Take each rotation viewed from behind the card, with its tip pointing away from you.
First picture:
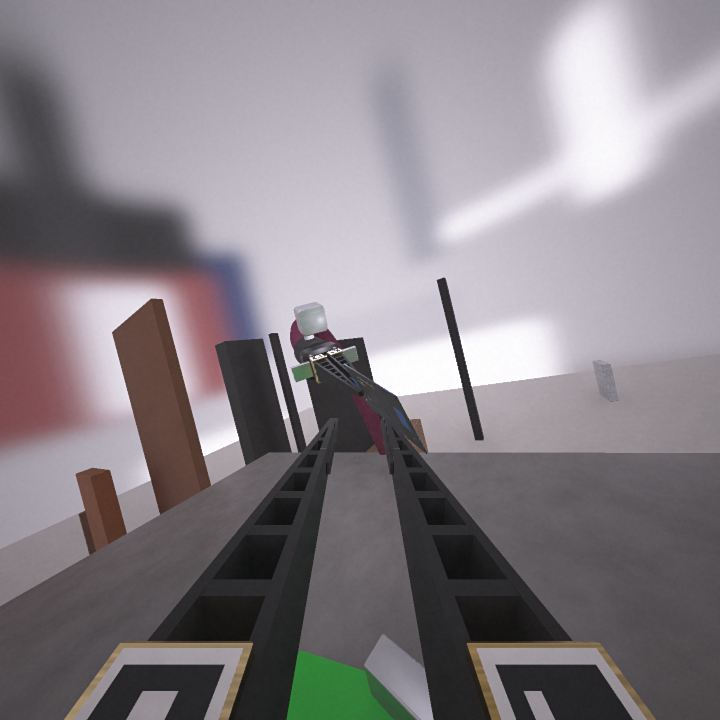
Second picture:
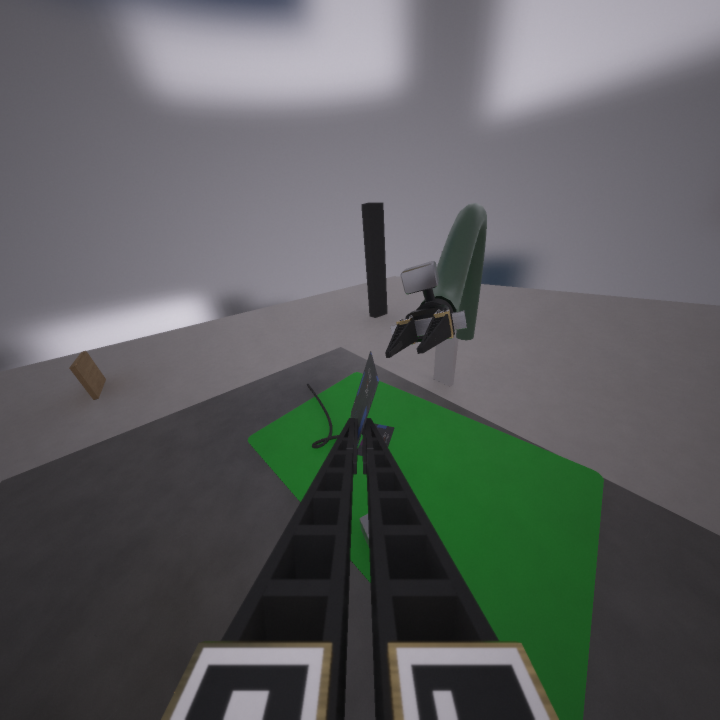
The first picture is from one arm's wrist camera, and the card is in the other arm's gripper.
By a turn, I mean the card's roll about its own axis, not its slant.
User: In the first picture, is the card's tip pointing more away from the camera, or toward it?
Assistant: toward
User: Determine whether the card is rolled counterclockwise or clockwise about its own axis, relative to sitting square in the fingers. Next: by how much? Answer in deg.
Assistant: 17 degrees clockwise
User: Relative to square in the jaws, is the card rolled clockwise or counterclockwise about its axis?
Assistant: clockwise
